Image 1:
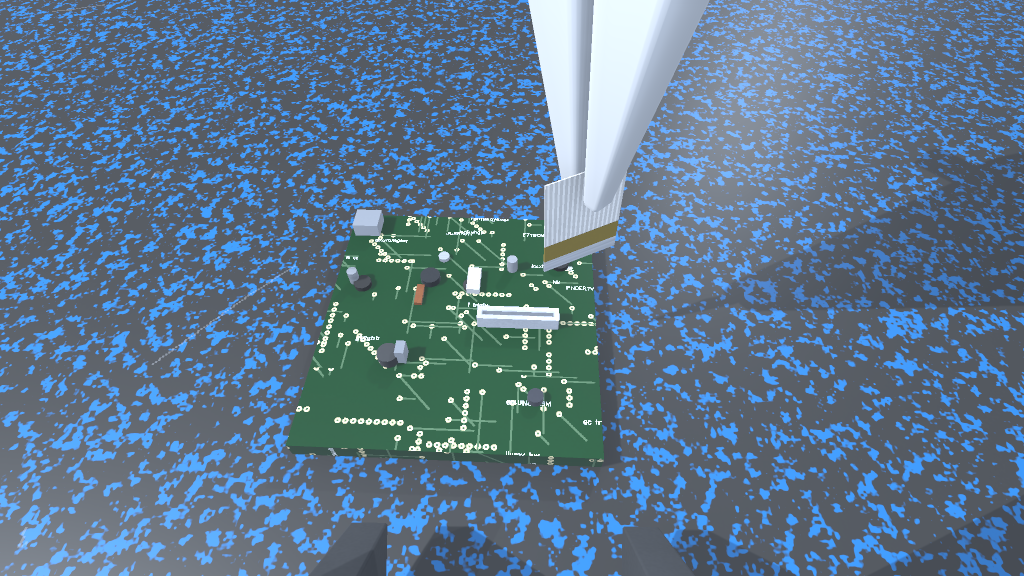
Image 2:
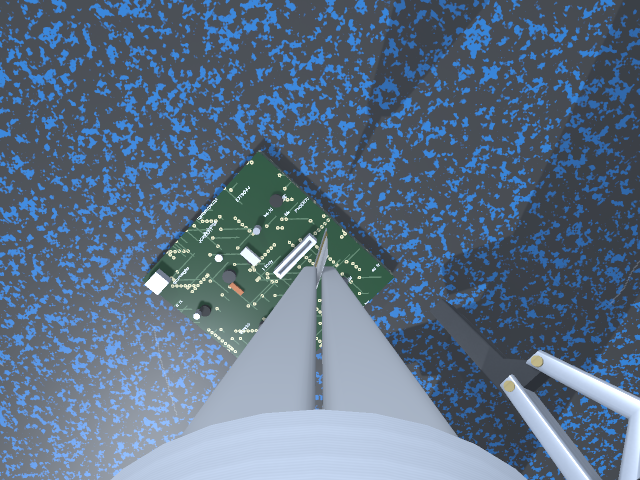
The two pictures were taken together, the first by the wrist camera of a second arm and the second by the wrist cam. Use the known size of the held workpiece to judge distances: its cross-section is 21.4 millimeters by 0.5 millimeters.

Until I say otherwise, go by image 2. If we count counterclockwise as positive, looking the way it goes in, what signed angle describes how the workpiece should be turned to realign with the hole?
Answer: -26.5°

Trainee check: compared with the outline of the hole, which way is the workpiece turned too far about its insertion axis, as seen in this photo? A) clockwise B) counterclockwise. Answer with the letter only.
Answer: B

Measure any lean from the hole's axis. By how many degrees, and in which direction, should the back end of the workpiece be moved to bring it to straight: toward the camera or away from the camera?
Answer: 3.0°, toward the camera

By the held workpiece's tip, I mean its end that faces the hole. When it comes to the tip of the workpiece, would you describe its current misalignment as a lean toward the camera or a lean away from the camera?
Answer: Toward

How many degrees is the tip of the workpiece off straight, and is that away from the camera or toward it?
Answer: 3.0°, toward the camera

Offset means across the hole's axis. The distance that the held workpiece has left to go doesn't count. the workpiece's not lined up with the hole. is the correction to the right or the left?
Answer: to the left

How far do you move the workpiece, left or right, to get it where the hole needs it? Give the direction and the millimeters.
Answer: 10.4 mm left

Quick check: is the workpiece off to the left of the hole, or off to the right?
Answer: It's off to the right.

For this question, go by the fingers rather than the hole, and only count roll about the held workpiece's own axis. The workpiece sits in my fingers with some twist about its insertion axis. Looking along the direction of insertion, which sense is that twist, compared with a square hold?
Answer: Clockwise

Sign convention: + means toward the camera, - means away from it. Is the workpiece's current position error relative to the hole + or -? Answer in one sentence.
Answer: The error is +.
